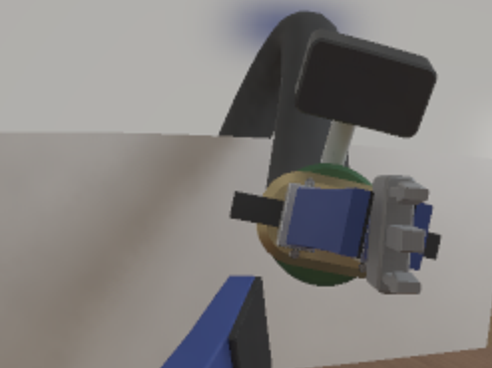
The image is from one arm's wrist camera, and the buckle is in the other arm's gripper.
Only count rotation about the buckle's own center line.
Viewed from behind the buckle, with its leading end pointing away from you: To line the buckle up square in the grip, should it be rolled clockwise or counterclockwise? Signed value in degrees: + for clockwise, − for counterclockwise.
-8
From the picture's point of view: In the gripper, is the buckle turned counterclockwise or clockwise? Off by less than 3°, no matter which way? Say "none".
counterclockwise
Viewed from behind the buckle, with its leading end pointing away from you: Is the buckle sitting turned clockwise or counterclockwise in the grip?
clockwise
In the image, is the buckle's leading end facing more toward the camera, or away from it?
toward
